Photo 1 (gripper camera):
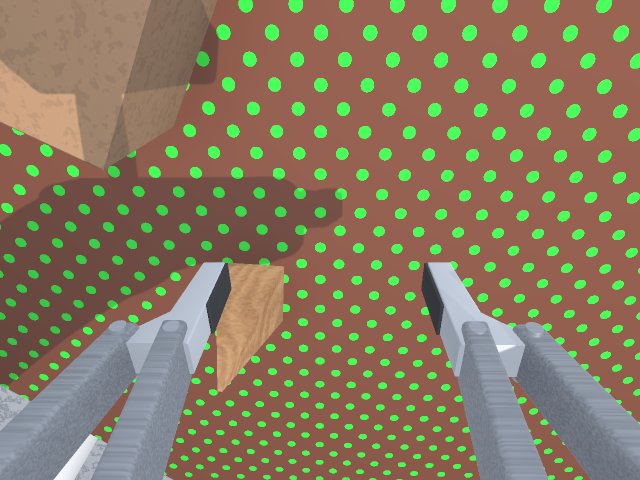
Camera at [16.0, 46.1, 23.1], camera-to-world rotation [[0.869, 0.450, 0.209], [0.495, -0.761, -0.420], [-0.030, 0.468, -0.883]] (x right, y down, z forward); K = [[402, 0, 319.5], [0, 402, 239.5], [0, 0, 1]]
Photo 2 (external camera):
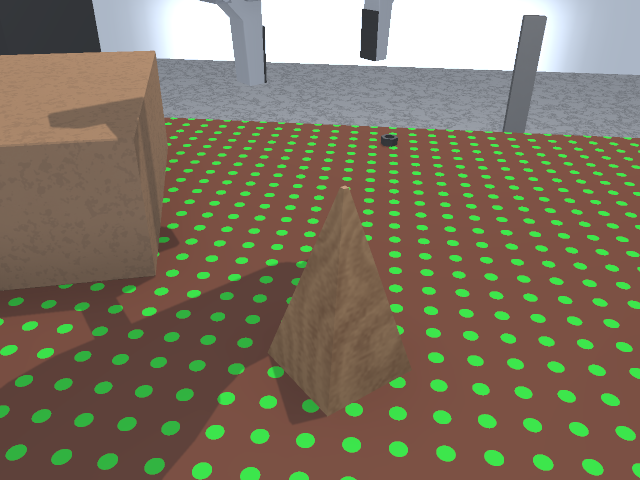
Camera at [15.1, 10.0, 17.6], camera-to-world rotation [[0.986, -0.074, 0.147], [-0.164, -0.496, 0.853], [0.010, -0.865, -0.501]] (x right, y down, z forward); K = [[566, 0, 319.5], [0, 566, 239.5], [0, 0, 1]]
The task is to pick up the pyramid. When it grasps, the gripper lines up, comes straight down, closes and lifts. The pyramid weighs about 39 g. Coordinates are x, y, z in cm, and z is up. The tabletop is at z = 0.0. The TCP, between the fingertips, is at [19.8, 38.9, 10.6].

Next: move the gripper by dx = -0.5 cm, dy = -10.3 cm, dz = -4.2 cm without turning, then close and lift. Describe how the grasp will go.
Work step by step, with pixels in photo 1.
Open fingertips: [165, 362] and [289, 363]
Their height above the table: 6.5 cm
Way in: clear.
The fingers overlap it by 2.1 cm from their tips.
Width at the pads: 1.3 cm
Once gripped, the pads press on it about 15° from head-on.
Weight: about 39 g
Center of mass: [244, 312], 0.2 cm horizontally from the middle of where it's gripped
The pads can hold that.
Answer: It's held firmly, and lifts cleanly.

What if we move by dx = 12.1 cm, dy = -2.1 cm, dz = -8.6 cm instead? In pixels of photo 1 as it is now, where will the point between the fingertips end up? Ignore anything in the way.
[474, 306]

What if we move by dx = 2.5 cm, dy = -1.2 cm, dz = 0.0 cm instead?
[365, 324]
